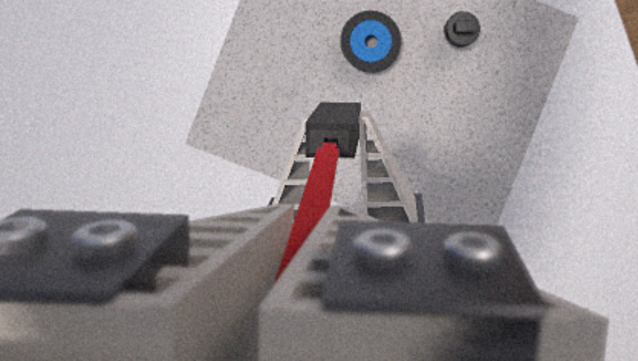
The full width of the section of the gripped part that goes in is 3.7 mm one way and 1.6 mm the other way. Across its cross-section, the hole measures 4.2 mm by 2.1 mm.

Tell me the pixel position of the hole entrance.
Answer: [331, 141]
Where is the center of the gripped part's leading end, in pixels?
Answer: [329, 145]
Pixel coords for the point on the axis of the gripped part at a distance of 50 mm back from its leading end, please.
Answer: [314, 208]
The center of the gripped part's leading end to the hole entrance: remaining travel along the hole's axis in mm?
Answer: Unclear from nearly end-on: roughly 0 to 15 mm. A side view would help.
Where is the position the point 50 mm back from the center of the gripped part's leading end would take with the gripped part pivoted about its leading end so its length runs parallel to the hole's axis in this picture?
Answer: [302, 207]
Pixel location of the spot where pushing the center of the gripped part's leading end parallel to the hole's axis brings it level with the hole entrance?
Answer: [331, 141]
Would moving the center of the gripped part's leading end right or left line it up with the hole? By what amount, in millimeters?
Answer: 0.0 mm
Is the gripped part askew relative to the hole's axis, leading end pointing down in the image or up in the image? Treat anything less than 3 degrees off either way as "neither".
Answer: neither
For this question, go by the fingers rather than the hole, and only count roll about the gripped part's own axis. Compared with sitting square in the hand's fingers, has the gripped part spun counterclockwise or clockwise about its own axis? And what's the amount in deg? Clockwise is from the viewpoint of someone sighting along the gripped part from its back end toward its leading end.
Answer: Hard to tell from this view: somewhere between 24 degrees clockwise and 5 degrees counterclockwise. I'd look again from closer, or from another side.
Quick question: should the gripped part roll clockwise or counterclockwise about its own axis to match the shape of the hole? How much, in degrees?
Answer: Hard to tell from this view: somewhere between 4 degrees clockwise and 26 degrees counterclockwise. A closer look or another angle would help.
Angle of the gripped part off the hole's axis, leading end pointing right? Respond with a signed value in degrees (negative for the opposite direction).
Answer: -3
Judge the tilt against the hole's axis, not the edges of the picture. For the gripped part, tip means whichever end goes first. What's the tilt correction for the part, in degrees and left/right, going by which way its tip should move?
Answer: 3° right
